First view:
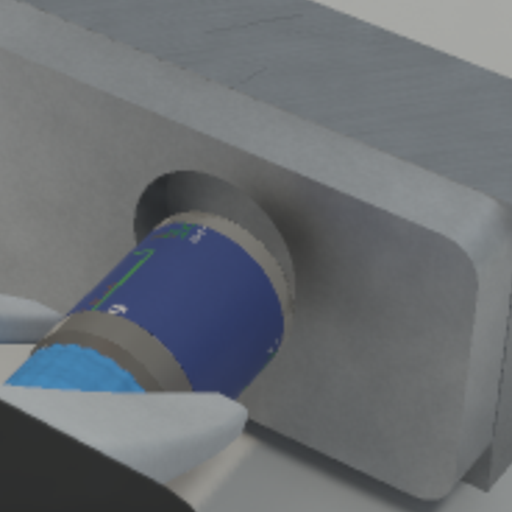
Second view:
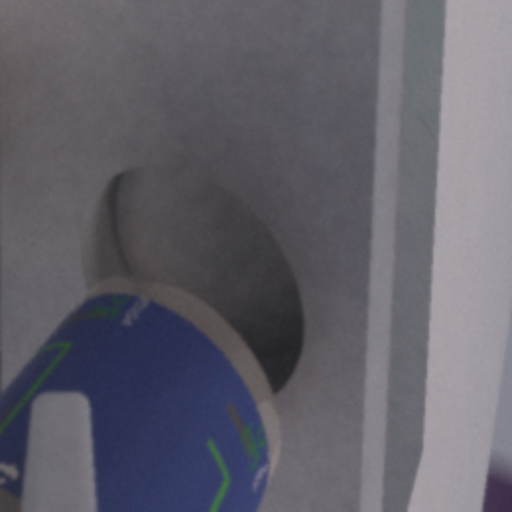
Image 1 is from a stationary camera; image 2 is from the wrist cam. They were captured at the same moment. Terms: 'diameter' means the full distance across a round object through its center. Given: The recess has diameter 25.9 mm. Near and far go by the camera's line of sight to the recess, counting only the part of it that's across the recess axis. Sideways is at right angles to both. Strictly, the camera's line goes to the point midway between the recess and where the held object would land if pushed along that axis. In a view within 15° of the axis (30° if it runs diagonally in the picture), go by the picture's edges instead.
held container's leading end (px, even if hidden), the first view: [226, 279]
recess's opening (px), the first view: [213, 256]
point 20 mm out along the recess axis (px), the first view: [129, 333]
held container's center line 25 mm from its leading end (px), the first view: [126, 383]
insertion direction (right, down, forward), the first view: [0.54, -0.39, 0.74]
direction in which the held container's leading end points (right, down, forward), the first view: [0.51, -0.40, 0.76]
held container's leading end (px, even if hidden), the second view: [177, 373]
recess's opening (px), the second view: [184, 286]
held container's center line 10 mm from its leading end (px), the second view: [128, 452]
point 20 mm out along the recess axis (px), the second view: [81, 424]
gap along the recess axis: 5.2 mm
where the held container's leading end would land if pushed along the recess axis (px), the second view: [199, 339]
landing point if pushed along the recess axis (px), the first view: [247, 259]
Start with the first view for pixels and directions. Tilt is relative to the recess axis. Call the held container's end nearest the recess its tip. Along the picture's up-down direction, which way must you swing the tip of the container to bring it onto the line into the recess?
Downward
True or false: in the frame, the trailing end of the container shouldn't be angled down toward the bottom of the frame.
True
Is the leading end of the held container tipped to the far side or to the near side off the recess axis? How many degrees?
far side, 1 degree
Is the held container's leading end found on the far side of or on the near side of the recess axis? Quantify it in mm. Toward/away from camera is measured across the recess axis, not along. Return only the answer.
near side, 4.4 mm
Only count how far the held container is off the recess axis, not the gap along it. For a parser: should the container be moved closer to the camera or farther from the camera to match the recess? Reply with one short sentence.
It should be moved farther from the camera.
